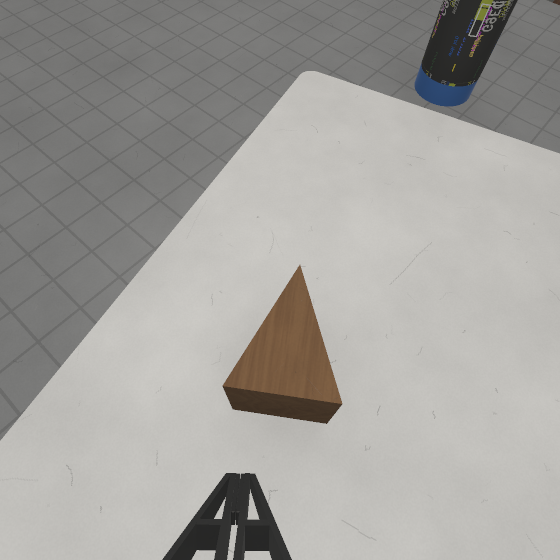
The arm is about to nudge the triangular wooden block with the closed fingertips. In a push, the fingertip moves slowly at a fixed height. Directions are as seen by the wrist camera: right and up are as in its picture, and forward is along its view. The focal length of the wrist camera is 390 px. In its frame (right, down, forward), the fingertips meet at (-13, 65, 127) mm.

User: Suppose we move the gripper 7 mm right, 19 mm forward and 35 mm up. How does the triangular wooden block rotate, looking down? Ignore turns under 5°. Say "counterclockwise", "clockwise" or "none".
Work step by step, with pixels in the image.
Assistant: The push goes from (240, 479) to (264, 360).
In the image, it goes mostly up.
The center of mass is at (286, 363). Projected to the push's height, it's at (287, 354).
The push's line passes left of the center of mass.
Pushing up, left of the center of mass, turns it clockwise.
Answer: clockwise
